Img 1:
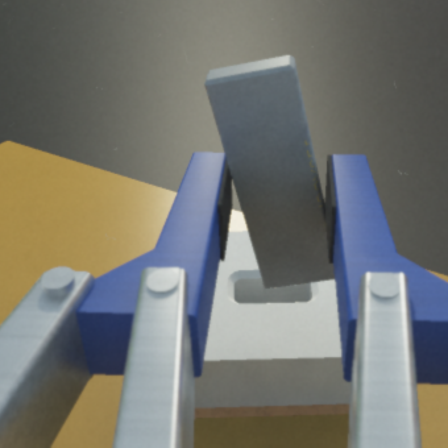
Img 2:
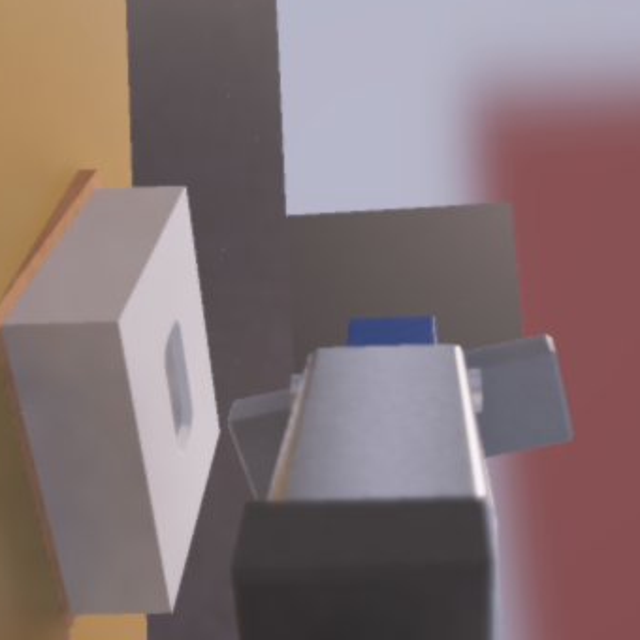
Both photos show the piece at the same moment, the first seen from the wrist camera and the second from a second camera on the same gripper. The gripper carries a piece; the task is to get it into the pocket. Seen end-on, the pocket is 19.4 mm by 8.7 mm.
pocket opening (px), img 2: (179, 388)
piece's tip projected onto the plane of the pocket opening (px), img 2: (171, 455)
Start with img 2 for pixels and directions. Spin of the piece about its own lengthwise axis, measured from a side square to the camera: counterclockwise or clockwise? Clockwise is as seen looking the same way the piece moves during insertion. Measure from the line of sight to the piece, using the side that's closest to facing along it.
counterclockwise
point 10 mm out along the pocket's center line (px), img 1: (272, 254)
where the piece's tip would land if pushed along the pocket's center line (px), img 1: (300, 314)
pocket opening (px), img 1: (272, 285)
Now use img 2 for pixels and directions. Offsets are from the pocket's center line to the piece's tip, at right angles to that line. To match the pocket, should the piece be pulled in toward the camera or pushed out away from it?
Pushed out
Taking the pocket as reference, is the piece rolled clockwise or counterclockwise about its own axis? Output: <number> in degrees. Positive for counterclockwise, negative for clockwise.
-4
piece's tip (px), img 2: (243, 453)
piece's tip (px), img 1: (301, 277)
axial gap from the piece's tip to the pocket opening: 12 mm
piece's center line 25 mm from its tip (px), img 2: (394, 421)
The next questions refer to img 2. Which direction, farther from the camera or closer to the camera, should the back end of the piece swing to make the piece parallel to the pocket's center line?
farther
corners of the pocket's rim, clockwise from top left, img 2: (177, 324), (191, 418), (181, 451), (165, 354)
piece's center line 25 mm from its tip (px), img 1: (278, 186)
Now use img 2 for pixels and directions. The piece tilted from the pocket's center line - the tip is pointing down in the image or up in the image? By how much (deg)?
10° down
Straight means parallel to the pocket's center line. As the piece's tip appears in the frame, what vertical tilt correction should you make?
Tip tilted up
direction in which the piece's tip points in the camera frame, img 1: [0.21, 0.85, 0.48]
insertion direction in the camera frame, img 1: [0.00, 0.87, 0.50]
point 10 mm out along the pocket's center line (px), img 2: (239, 386)
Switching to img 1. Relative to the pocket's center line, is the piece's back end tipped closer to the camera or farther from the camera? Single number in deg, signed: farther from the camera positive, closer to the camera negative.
0
